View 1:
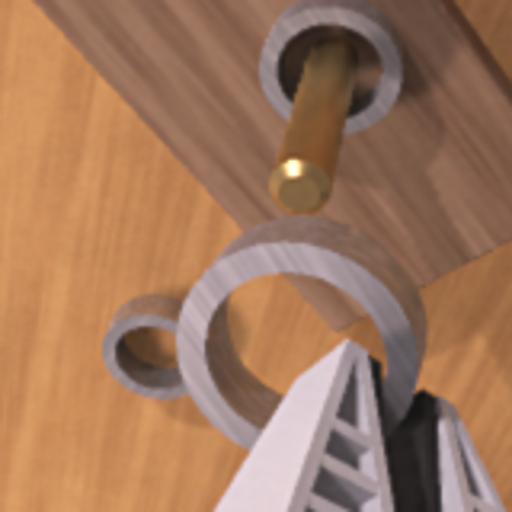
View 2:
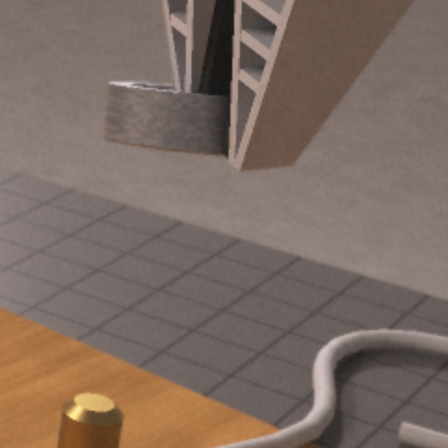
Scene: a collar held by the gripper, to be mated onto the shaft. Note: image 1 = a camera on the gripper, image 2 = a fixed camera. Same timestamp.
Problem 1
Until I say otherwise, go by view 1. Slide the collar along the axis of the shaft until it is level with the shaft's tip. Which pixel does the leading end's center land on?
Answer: (345, 151)
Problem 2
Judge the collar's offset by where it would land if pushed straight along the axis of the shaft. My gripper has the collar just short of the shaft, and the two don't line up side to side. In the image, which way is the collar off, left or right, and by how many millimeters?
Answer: Right, 5 mm
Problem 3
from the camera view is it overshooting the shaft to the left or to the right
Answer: to the right
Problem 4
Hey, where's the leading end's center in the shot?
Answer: (311, 325)
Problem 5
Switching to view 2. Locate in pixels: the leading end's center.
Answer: (191, 147)
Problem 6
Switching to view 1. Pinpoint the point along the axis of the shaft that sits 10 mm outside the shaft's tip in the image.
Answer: (289, 230)
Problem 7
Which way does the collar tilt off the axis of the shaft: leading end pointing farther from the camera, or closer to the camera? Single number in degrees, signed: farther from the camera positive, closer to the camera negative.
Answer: 11
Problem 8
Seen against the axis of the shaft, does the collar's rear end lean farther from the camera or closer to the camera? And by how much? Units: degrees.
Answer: 11° closer
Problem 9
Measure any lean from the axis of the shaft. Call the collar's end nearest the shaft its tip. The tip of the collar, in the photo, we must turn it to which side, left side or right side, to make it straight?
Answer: left
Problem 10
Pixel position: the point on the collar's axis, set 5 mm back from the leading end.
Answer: (301, 345)
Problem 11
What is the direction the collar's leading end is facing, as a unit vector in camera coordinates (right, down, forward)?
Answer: [0.16, -0.53, 0.83]
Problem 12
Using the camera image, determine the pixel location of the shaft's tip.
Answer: (298, 193)
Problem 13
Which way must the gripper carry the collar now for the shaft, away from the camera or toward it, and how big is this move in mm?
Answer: Away from the camera, 8 mm.
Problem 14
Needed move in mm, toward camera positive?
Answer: -8 mm
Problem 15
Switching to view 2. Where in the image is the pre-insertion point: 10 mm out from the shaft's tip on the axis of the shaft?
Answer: (103, 341)
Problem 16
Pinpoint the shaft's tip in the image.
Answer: (94, 402)
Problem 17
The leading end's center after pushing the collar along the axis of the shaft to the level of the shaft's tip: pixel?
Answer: (152, 398)
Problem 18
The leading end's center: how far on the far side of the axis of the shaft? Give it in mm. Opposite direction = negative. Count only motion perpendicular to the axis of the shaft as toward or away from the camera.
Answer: 5
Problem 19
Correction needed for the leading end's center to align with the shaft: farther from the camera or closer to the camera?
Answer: Closer
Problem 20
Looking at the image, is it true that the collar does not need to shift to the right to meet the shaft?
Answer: Yes
